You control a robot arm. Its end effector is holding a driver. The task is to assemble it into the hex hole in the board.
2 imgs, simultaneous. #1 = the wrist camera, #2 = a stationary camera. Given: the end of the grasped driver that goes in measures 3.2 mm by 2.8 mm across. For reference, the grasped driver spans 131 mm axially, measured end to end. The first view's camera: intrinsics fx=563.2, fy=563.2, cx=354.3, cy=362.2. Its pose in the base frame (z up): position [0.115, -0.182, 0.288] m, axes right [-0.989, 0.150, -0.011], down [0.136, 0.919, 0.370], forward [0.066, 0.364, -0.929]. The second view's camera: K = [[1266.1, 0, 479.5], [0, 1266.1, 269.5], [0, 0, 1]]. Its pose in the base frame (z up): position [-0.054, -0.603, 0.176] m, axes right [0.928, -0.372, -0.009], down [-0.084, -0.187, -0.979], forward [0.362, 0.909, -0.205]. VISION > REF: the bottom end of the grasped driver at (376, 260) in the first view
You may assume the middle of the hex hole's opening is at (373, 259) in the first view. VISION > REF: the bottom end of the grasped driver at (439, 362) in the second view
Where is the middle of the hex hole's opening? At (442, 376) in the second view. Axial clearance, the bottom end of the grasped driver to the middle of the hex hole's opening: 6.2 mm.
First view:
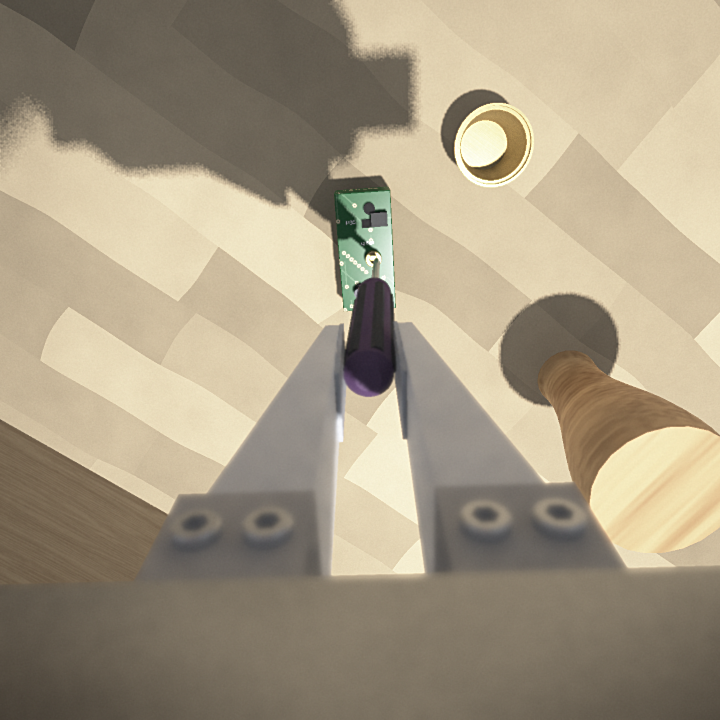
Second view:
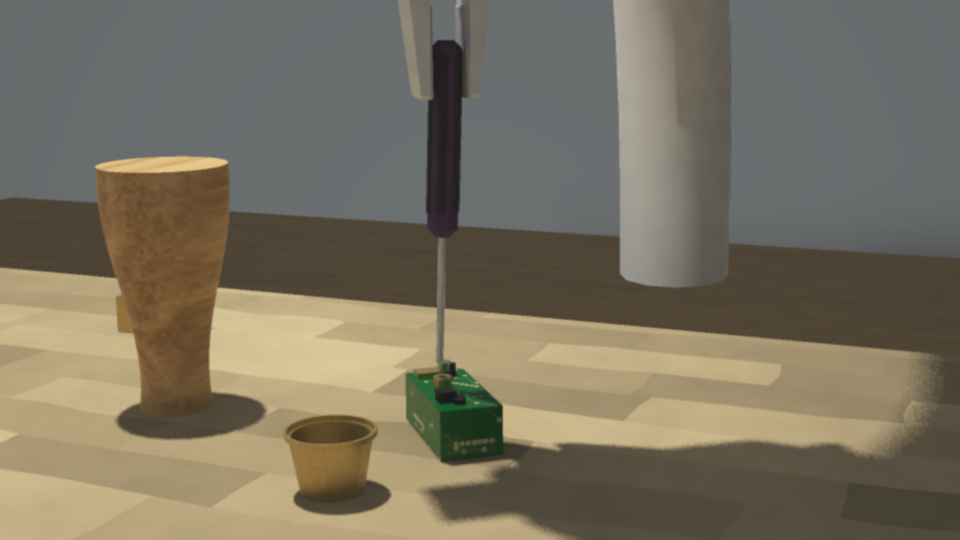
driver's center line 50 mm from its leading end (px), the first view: (374, 290)
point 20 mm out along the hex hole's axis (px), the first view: (374, 268)
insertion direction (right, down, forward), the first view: [0.01, -0.37, 0.93]
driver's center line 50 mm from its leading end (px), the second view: (442, 242)
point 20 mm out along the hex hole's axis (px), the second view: (441, 329)
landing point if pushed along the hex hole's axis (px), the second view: (439, 376)
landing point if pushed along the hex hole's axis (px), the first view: (376, 258)

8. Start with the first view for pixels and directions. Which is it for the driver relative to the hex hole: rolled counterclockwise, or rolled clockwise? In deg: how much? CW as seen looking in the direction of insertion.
Can't tell exactly from this view: somewhere between 13° clockwise and 22° counterclockwise. I'd look again from closer, or from another side.

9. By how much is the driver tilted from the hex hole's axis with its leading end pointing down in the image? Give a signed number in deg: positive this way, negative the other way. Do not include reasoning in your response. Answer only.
-1
